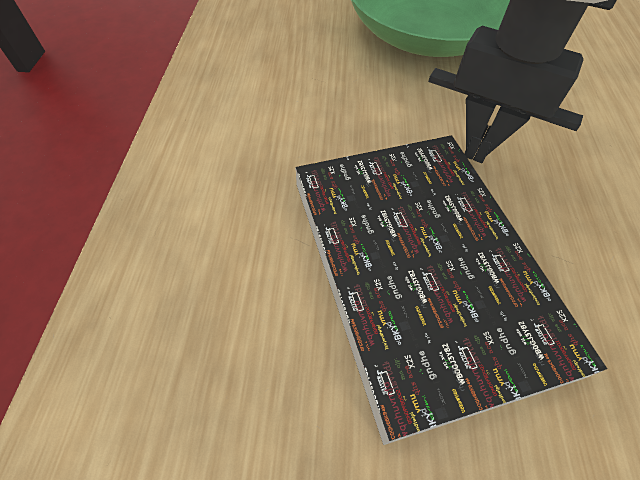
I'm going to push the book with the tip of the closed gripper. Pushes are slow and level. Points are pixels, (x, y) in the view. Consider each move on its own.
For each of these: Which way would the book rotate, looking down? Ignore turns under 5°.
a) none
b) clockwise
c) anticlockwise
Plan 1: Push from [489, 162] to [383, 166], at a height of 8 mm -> c
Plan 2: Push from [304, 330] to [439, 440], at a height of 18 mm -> c
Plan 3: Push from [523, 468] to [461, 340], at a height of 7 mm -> a
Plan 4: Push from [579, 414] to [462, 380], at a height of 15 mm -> b
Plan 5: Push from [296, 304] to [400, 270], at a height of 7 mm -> a
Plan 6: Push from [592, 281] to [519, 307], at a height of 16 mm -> b
